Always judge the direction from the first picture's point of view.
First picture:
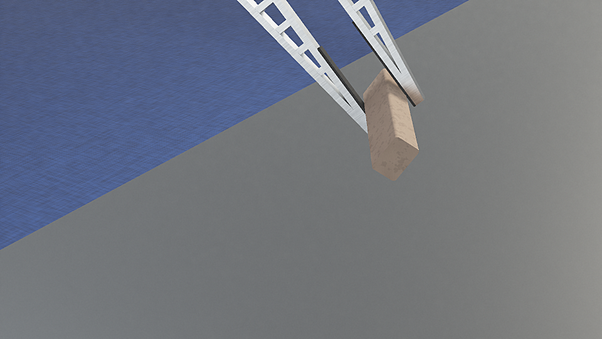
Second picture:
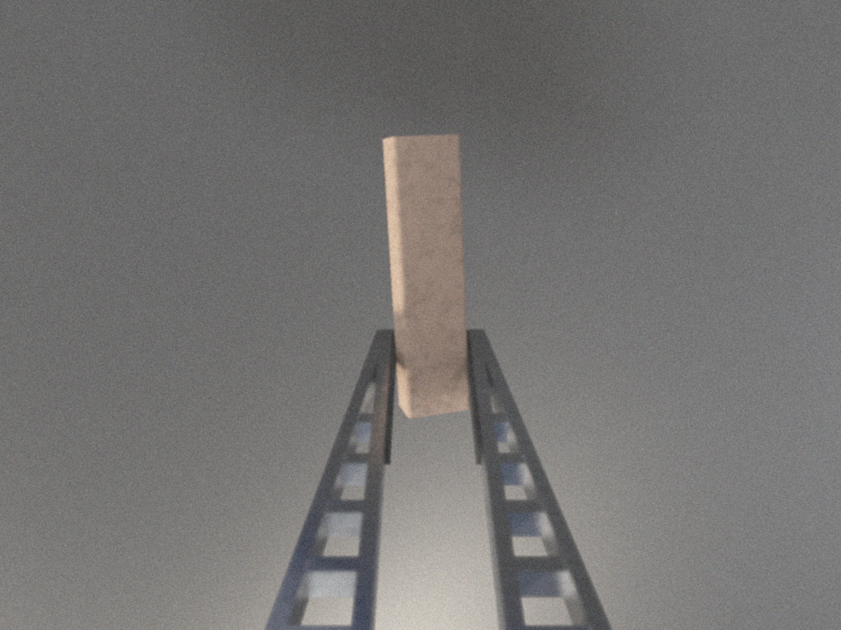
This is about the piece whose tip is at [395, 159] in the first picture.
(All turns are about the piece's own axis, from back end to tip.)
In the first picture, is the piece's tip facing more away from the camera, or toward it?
Toward
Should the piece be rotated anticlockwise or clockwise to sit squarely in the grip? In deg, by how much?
16 degrees clockwise
